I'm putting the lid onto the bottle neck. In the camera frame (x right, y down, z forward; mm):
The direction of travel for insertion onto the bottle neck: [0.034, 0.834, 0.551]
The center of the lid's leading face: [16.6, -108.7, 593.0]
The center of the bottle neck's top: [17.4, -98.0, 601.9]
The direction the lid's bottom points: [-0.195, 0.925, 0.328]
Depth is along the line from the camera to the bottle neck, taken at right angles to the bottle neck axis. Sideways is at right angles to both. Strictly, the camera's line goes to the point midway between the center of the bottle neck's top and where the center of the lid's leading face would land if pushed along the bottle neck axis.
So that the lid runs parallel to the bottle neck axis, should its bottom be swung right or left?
right
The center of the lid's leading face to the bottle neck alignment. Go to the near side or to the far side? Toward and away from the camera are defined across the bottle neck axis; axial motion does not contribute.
far side
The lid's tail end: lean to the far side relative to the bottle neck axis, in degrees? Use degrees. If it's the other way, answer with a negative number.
14
